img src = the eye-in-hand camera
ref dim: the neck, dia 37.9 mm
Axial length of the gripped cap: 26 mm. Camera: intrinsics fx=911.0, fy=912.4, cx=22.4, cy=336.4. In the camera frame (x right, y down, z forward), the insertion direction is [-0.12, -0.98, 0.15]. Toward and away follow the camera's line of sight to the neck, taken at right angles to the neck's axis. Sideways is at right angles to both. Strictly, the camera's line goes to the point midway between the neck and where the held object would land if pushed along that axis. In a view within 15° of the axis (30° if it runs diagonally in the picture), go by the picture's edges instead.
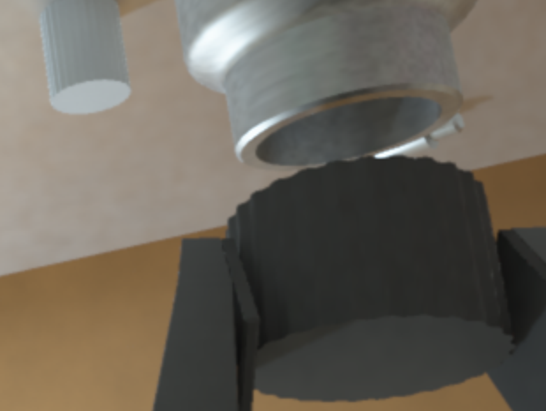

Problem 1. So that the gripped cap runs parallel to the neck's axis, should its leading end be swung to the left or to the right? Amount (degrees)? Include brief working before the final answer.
Leading end at (350, 221)
20 mm back along its center line: (364, 329)
If it were straight, that would be at (371, 335)
The difference has a component of 5.3 px to the left
At about 6.43 px/mm, that's 5.3 / 6.43 = 0.8 mm
Its tail end leans asin(0.8 / 20) = 2° that way, so its leading end points to the right
=> Left, 2°
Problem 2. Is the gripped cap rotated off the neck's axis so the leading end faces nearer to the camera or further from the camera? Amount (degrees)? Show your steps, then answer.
If it were straight, the gripped cap would be seen about 78° from end-on
It's seen about 63° from end-on
Its tail end leans 78 - 63 = 15° nearer to the camera, so its leading end points further from the camera
=> Further, 15°
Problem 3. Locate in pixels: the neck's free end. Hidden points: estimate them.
(345, 134)
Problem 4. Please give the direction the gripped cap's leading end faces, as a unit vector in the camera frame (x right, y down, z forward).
[0.01, -0.93, 0.36]
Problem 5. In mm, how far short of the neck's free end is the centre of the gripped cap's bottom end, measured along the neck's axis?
15.5 mm
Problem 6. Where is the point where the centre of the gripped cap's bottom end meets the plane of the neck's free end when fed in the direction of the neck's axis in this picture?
(334, 135)
